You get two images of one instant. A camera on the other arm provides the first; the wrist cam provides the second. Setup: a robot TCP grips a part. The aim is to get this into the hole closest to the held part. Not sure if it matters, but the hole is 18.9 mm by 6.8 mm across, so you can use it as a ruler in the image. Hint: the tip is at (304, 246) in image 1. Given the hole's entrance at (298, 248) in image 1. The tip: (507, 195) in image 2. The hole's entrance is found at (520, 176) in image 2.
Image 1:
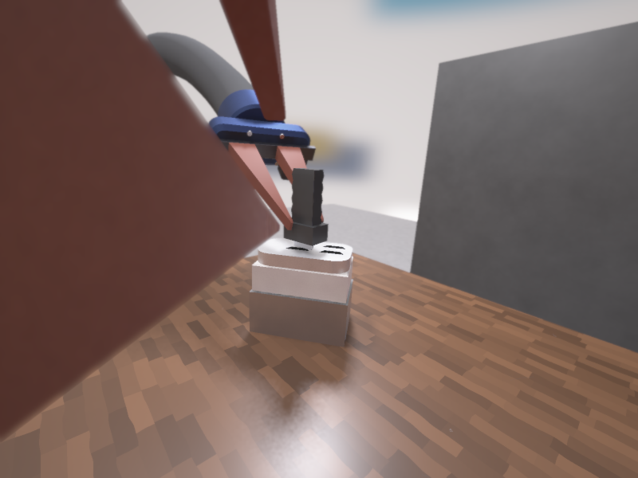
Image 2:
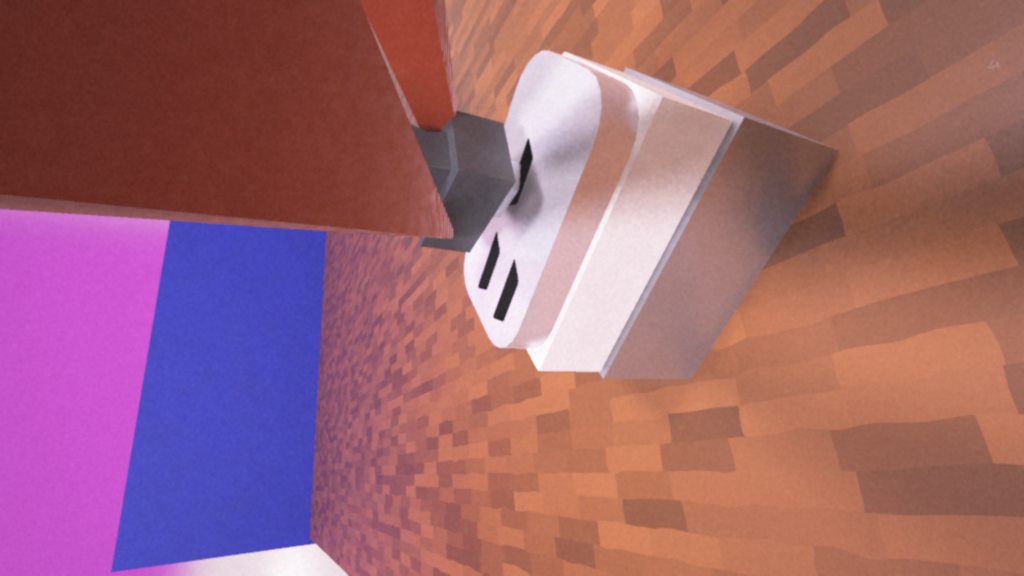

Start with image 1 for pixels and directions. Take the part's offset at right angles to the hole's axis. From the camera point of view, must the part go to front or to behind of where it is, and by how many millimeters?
To behind, 1 mm
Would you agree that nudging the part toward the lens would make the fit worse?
Yes
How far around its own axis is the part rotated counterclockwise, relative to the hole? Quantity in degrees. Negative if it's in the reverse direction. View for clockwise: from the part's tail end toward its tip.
-26
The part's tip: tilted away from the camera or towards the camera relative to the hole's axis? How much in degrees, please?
1° away
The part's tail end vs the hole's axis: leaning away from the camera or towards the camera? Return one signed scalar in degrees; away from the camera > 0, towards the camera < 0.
-1
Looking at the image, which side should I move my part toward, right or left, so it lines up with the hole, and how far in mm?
Left, 5 mm
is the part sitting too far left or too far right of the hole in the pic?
too far right
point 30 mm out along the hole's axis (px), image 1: (299, 211)
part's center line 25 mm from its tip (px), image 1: (306, 215)
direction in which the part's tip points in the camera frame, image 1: [-0.05, 0.96, 0.26]
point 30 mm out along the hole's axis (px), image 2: (406, 152)
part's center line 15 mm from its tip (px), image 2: (453, 184)
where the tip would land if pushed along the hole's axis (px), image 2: (513, 196)
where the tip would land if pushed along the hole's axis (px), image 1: (304, 249)
